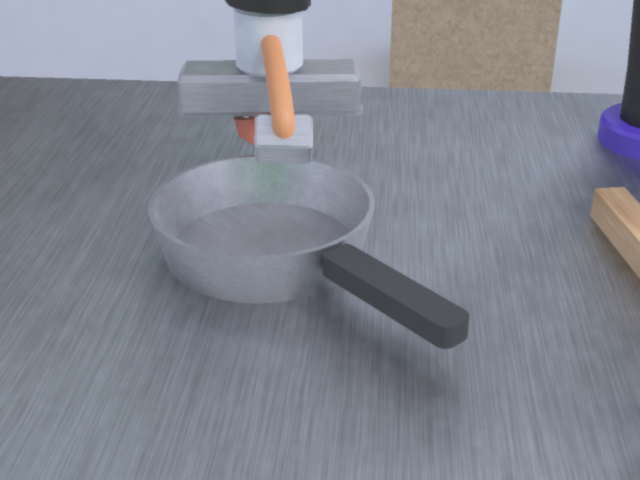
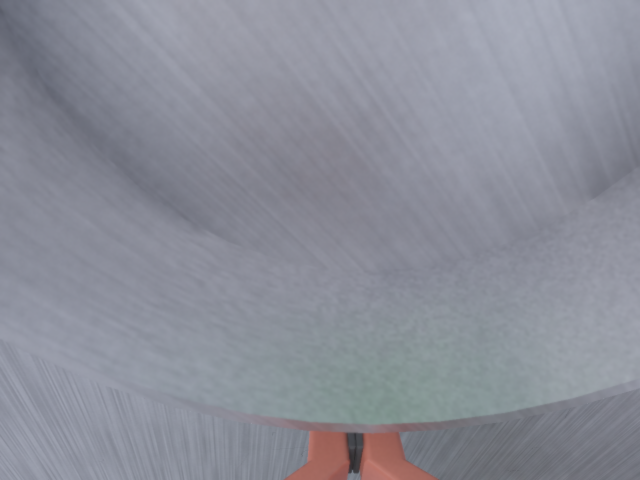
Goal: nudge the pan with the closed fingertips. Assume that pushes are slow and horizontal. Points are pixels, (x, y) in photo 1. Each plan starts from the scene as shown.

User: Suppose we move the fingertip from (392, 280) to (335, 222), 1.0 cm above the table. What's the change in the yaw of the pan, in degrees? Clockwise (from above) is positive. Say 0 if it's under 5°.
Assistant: -38

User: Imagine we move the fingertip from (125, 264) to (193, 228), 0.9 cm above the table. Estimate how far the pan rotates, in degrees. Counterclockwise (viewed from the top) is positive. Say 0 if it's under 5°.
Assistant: -27

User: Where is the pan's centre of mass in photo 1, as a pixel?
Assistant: (270, 238)

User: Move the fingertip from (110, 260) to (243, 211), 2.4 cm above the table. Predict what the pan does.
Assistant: It slides, and turns clockwise by about 25° (seen from above).

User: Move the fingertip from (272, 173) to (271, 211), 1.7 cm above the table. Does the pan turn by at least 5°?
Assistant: No.

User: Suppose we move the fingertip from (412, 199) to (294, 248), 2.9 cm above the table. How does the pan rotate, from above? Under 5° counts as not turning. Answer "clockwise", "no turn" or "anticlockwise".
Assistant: clockwise

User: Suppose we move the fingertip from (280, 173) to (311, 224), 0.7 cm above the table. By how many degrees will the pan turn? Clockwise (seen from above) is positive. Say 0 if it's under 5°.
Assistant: 11
